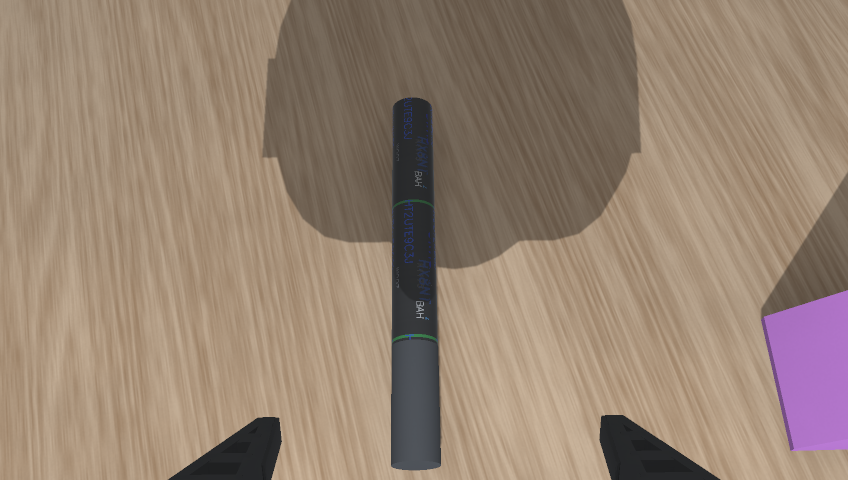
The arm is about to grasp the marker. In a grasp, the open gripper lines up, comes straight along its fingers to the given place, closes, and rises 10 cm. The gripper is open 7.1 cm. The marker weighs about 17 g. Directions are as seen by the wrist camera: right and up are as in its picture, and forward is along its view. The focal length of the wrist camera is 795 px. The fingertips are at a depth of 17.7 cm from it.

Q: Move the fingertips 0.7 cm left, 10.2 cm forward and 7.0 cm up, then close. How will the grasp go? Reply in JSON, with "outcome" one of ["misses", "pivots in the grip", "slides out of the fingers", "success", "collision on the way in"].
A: {"outcome": "misses"}

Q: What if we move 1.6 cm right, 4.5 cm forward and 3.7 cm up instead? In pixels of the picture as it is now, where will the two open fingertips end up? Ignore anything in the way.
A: (366, 257) and (620, 254)

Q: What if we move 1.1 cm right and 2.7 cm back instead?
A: (314, 463) and (691, 461)

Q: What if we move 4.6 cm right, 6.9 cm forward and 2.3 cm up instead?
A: (470, 302) and (700, 300)
